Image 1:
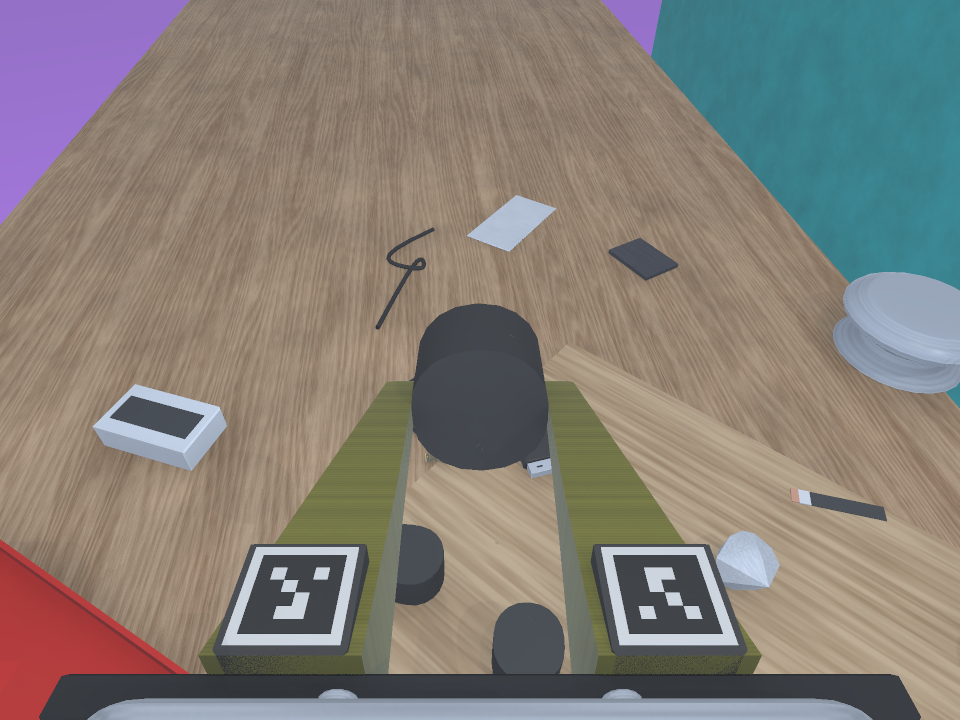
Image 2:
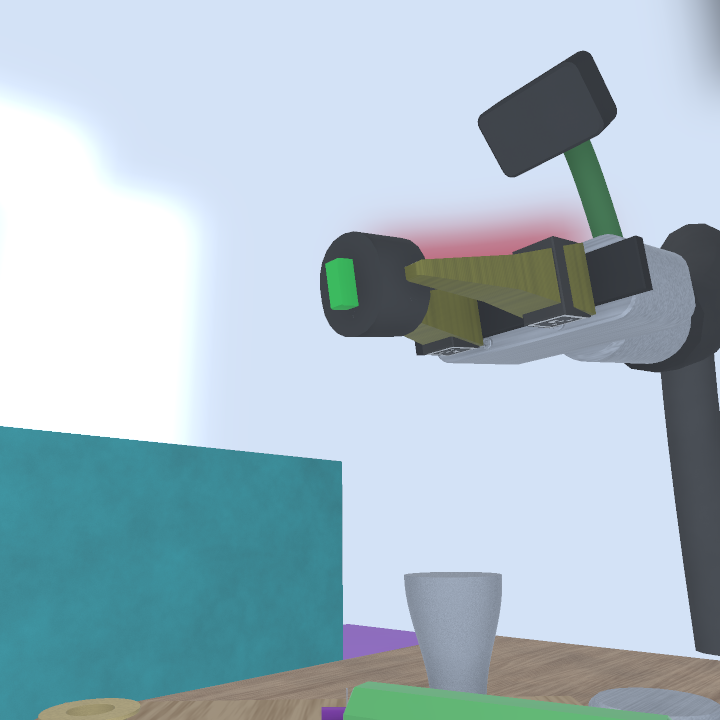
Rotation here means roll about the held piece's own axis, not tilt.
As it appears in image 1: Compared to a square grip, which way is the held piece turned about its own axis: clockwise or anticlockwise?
Anticlockwise

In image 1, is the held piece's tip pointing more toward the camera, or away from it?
Away

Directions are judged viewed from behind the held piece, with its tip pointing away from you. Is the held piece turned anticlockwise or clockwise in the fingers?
Anticlockwise
